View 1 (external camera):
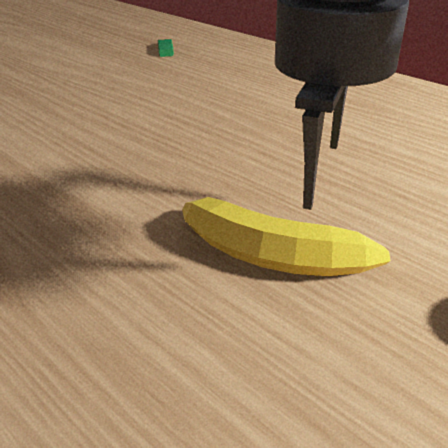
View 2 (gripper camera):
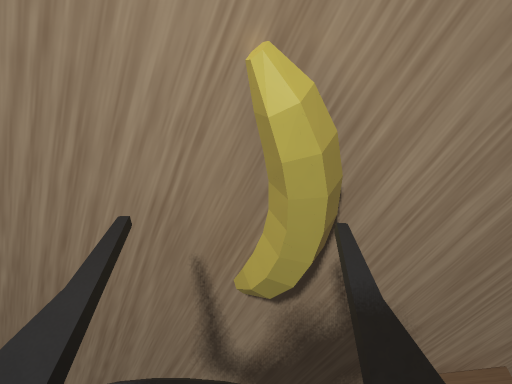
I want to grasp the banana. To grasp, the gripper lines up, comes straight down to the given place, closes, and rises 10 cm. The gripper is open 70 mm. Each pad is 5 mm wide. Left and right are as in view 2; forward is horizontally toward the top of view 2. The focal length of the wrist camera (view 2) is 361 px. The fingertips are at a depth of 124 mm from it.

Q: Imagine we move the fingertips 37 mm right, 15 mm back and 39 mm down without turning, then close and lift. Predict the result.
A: It's held firmly, and lifts cleanly.

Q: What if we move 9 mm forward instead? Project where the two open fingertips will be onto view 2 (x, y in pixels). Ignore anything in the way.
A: (125, 199) and (339, 206)

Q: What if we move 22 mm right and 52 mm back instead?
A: (207, 312) and (371, 318)

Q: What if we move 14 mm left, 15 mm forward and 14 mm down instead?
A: (95, 160) and (295, 166)

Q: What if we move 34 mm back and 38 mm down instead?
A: (169, 219) and (314, 224)

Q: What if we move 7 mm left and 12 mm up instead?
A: (98, 244) and (319, 252)

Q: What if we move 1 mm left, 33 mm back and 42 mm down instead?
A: (169, 212) and (312, 217)
